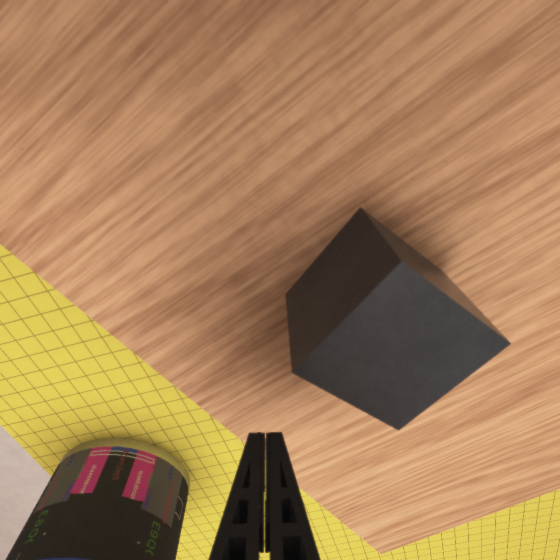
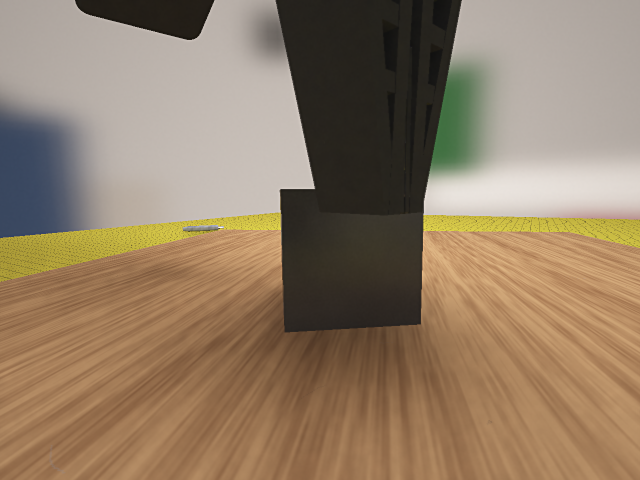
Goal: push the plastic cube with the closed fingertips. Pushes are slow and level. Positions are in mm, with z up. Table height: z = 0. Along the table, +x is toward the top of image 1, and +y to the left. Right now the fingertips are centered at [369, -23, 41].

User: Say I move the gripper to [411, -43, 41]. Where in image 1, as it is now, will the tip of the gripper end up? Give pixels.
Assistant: [325, 359]

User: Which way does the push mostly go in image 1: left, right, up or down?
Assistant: up

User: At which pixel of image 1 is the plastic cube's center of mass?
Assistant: [378, 314]

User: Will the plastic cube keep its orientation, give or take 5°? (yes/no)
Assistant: no

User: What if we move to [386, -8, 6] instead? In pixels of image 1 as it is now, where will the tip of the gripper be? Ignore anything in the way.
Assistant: [230, 352]

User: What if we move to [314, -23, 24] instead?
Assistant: [267, 490]

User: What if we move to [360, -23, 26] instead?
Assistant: [266, 429]
